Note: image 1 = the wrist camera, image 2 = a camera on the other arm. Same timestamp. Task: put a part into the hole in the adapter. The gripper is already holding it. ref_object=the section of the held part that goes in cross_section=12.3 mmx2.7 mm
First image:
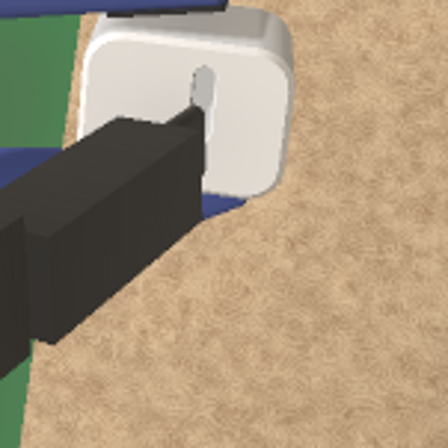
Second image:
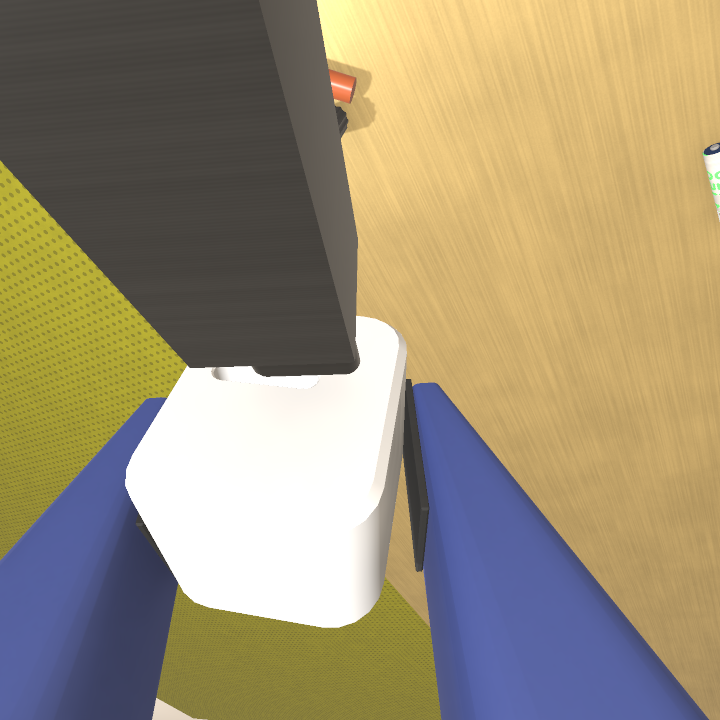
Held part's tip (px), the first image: (197, 140)
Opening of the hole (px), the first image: (202, 104)
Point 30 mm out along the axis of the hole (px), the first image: (193, 188)
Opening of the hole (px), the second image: (265, 373)
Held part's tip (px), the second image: (307, 365)
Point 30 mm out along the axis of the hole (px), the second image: (209, 102)
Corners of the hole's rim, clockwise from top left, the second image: (219, 359), (320, 369), (314, 388), (209, 377)
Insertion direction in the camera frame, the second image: [0.03, 0.74, 0.67]
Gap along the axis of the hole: 2.1 mm
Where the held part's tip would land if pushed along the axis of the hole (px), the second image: (308, 378)
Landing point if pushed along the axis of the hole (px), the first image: (198, 134)
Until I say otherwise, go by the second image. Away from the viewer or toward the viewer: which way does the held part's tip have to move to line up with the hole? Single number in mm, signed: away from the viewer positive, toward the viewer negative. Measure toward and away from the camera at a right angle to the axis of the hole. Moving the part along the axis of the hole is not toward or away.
2.1
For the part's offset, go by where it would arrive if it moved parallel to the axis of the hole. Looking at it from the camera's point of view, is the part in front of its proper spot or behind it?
front
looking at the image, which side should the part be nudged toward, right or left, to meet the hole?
left
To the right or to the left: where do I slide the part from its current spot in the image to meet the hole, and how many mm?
To the left, 4.9 mm
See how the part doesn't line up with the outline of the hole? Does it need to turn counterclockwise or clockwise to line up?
clockwise
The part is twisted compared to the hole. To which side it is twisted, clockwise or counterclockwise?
Counterclockwise
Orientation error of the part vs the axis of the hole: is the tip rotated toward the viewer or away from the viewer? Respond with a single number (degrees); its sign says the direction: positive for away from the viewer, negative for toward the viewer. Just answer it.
19.8
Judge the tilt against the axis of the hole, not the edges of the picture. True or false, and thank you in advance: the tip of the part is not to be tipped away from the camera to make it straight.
True
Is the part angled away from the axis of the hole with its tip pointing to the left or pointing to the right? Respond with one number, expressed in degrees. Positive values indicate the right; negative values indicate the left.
9.0
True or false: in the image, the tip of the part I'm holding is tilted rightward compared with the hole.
True
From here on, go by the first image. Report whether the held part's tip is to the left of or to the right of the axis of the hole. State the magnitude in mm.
0.1 mm left
